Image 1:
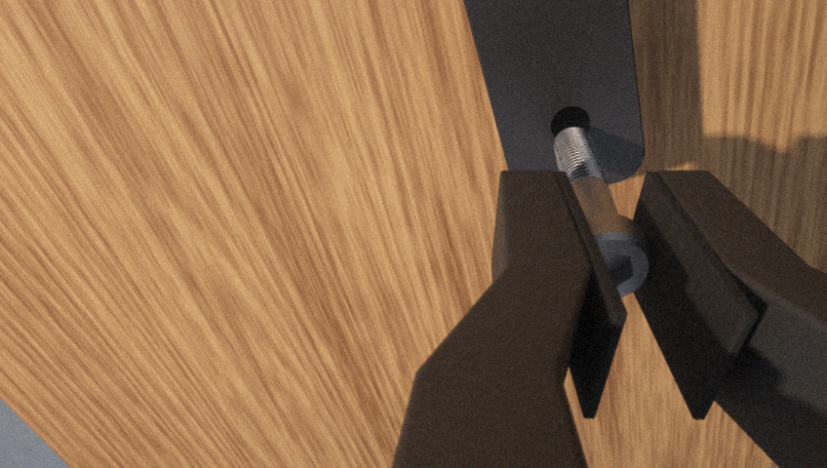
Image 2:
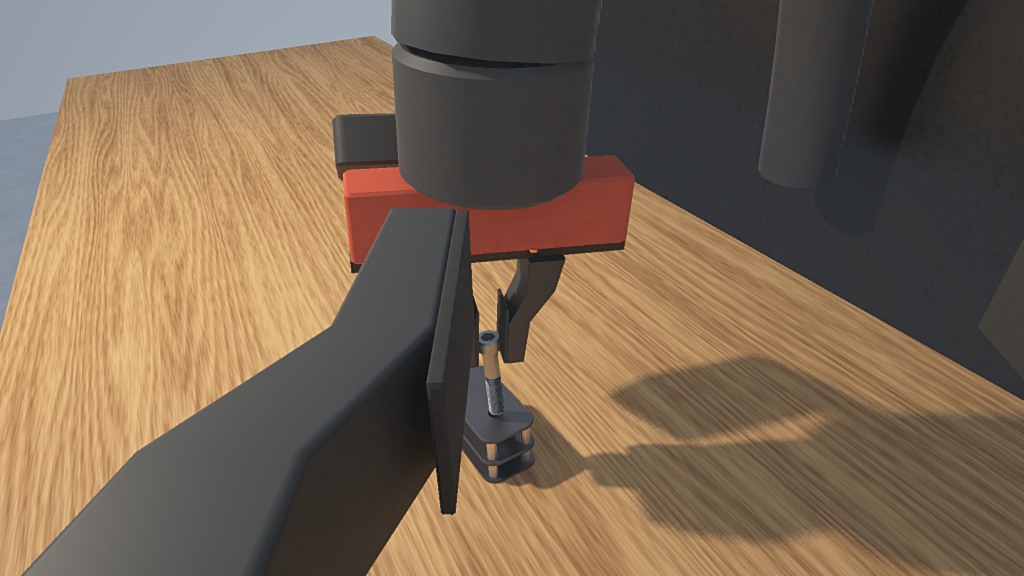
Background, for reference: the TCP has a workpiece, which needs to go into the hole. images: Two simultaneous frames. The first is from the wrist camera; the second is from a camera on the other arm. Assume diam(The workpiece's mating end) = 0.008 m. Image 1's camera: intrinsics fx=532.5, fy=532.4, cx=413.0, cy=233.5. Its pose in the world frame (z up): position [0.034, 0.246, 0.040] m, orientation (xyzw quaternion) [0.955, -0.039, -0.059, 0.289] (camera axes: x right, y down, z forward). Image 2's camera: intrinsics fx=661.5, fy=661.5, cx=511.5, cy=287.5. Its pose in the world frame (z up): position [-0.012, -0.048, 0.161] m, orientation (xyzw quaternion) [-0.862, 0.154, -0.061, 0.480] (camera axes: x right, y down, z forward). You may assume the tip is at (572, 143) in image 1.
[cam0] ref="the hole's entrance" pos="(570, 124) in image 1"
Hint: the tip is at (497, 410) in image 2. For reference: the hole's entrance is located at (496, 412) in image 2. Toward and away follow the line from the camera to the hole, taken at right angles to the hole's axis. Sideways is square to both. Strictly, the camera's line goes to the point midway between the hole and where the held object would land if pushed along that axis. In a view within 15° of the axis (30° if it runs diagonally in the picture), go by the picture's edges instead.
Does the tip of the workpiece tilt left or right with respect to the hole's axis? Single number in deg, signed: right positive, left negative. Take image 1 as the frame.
+2
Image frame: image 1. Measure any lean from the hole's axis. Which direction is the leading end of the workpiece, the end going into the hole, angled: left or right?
right
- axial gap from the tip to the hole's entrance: 3.9 mm
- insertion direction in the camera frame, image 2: [0.04, 0.85, 0.53]
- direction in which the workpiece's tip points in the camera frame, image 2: [0.08, 0.84, 0.53]
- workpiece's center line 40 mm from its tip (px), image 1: (602, 246)
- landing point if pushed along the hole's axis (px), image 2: (497, 415)
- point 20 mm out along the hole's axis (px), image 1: (586, 165)
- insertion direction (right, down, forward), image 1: [0.09, -0.56, 0.83]
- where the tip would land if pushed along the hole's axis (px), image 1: (569, 135)
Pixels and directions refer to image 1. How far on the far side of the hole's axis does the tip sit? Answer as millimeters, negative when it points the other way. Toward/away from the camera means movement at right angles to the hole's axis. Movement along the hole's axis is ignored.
+2.4
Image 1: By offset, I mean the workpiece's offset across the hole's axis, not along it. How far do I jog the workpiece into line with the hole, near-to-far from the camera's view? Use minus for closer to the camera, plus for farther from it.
-2.4 mm
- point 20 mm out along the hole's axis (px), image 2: (494, 382)
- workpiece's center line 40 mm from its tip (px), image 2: (489, 347)
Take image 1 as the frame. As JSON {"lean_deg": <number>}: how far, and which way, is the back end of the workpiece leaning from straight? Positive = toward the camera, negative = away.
{"lean_deg": 2}
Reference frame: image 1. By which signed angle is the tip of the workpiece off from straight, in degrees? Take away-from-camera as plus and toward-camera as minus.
+2°
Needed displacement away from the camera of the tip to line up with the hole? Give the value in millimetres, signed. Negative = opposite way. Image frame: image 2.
+2.5
